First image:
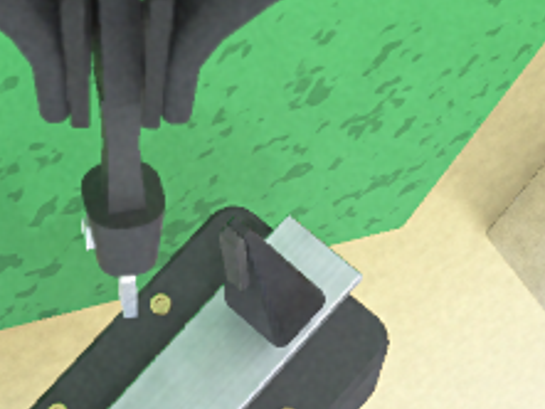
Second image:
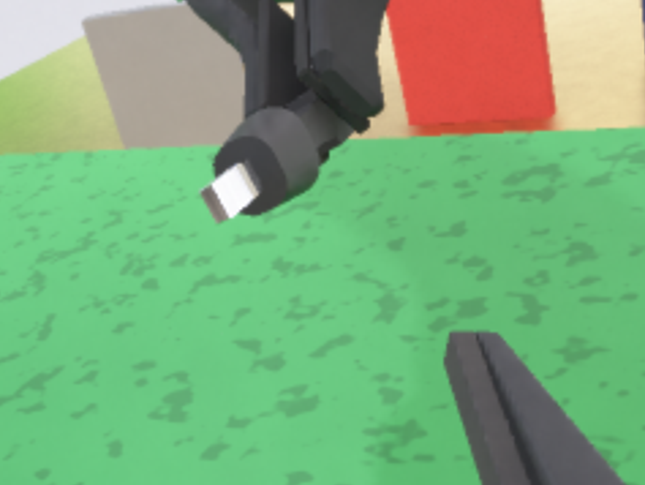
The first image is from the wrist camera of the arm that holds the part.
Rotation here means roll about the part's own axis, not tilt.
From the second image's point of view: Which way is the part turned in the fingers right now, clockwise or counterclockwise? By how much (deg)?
11 deg clockwise
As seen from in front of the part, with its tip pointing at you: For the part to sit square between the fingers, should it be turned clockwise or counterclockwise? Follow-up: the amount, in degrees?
11 deg counterclockwise
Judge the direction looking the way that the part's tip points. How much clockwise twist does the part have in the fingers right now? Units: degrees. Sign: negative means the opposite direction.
-11
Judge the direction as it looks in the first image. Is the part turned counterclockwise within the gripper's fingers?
Yes
